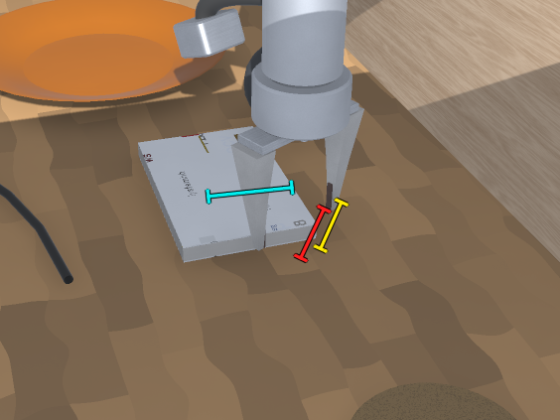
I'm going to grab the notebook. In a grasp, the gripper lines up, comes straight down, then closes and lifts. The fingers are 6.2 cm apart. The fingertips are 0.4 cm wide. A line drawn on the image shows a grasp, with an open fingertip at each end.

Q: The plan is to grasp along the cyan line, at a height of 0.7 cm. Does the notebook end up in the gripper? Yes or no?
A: No
